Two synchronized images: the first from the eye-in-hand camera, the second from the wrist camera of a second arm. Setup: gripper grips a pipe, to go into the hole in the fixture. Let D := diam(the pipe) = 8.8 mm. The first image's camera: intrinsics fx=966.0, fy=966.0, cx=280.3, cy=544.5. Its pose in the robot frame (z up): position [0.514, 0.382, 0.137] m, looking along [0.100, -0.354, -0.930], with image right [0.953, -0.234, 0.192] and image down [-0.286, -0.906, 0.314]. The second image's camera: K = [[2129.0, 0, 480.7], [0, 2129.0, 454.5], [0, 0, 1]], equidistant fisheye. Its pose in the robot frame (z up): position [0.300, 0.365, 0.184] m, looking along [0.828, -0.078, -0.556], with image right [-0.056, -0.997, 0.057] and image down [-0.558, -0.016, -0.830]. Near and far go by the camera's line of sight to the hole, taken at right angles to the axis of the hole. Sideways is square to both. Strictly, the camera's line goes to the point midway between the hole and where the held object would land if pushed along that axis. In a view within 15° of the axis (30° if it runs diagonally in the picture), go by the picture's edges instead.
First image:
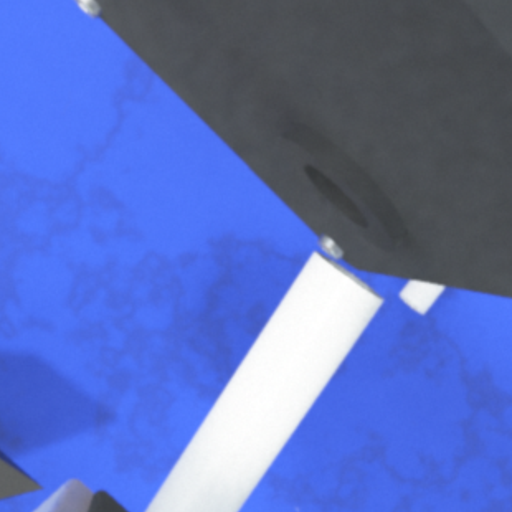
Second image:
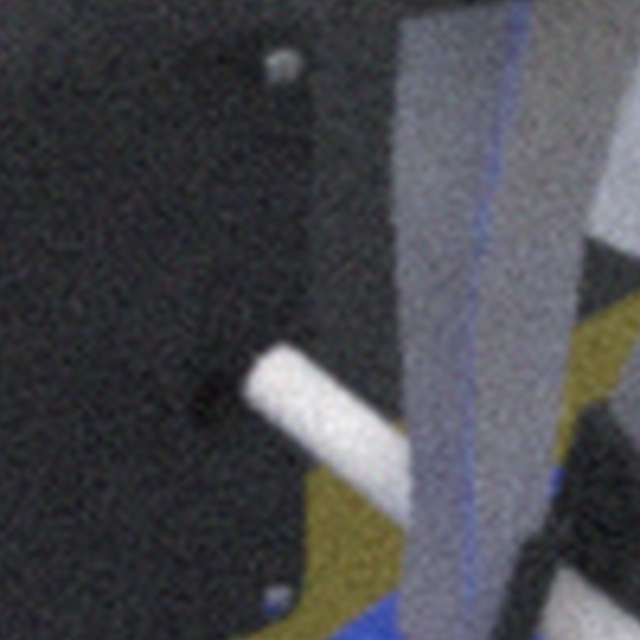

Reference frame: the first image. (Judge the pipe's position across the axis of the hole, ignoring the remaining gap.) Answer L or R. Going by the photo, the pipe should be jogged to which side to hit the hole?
L
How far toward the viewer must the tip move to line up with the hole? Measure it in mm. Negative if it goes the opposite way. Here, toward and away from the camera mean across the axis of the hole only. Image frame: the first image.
-4.2
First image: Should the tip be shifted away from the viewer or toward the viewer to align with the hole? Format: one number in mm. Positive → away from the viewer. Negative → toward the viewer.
4.2
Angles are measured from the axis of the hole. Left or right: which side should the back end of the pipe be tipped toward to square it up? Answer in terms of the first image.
Left
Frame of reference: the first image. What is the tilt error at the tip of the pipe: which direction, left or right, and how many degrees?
Left, 8°
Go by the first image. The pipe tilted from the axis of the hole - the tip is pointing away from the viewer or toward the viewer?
Toward
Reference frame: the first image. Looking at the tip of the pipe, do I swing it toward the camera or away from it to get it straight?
Away
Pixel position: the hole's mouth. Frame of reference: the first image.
[335, 196]
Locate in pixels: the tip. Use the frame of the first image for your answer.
[349, 275]
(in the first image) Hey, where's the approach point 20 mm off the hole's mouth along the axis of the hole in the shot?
[212, 339]
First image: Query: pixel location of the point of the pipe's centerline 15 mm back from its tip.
[270, 393]
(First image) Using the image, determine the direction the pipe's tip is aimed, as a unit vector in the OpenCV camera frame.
[0.55, -0.77, -0.33]
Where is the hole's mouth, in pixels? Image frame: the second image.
[215, 403]
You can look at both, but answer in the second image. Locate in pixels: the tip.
[272, 376]
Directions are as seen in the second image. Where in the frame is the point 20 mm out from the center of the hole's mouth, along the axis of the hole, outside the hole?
[295, 475]
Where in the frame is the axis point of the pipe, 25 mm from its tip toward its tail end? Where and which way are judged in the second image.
[402, 482]
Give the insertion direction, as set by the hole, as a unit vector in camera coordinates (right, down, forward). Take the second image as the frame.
[-0.60, -0.48, 0.65]
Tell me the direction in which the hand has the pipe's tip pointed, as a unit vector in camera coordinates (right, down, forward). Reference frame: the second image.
[-0.71, -0.55, 0.44]
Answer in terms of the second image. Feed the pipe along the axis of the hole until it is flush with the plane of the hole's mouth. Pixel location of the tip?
[250, 358]
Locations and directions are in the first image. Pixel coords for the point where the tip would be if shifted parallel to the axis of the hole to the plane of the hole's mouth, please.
[385, 234]
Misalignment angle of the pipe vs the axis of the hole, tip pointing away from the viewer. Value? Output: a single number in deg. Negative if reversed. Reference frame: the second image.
-14
